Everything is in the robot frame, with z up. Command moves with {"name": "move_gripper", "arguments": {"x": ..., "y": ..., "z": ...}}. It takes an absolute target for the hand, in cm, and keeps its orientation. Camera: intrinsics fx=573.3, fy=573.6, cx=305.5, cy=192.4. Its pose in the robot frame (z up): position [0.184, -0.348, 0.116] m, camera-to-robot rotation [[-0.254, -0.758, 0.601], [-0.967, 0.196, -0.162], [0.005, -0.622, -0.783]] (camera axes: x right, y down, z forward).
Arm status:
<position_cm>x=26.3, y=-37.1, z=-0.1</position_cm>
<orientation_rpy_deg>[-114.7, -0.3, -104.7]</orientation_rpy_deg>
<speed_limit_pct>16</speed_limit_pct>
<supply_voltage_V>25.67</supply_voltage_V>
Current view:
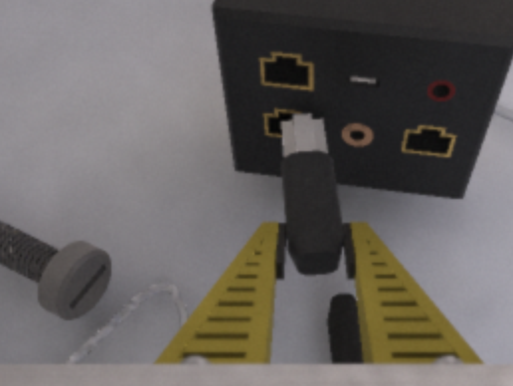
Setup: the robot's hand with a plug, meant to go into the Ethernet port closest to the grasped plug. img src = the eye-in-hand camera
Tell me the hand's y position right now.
-37.1
